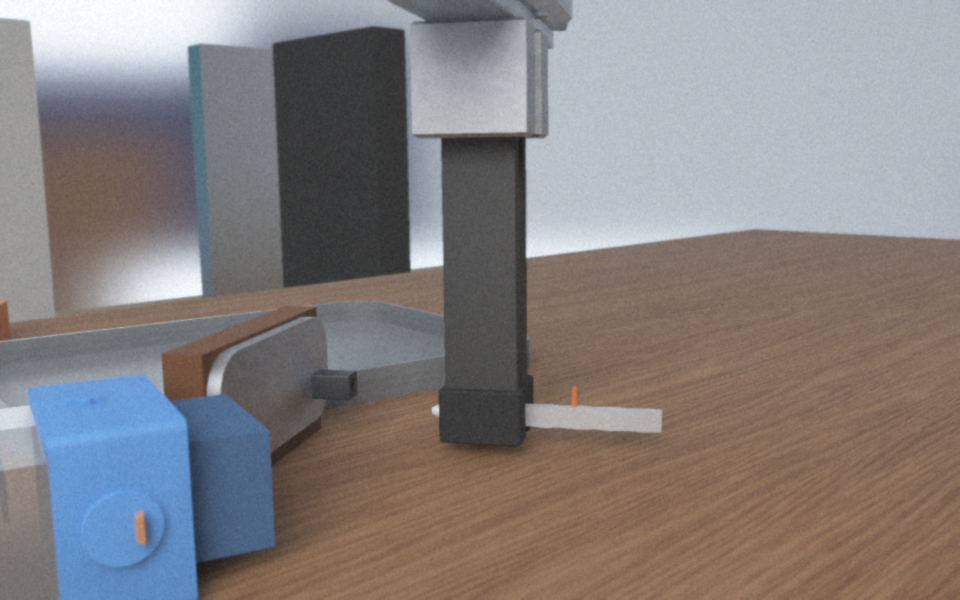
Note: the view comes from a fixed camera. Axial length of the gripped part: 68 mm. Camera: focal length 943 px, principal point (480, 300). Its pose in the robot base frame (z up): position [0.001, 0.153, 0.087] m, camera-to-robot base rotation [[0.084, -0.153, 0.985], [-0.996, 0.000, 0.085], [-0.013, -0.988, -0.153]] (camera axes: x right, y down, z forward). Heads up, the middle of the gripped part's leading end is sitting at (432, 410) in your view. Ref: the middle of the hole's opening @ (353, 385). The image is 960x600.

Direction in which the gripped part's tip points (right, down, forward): [-0.98, -0.02, 0.21]
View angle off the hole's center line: 70.4 deg
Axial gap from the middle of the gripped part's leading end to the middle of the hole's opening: 24.5 mm
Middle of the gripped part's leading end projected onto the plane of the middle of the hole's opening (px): (355, 407)
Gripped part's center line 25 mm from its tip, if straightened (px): (514, 414)
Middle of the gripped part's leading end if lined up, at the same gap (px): (430, 388)
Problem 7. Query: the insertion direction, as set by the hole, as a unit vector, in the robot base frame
[0.13, 0.99, 0.00]
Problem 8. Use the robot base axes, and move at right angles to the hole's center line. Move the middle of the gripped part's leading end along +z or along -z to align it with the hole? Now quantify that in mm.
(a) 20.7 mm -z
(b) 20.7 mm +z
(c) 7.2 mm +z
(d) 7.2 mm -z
c
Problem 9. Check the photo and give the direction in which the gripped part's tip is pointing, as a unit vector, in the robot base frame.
[0.13, 0.99, 0.00]
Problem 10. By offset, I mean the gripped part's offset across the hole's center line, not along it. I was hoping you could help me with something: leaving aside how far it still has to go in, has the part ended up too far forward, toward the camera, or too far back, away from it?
back
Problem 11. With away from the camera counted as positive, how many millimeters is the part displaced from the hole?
3.4 mm
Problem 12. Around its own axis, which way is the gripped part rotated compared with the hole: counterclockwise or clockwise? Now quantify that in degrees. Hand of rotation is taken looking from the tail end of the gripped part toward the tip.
Can't tell exactly from this view: probably between 19.0 deg clockwise and 14.0 deg counterclockwise. A closer look or another angle would help.
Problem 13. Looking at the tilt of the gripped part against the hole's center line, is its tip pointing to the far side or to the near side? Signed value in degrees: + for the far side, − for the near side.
0.0
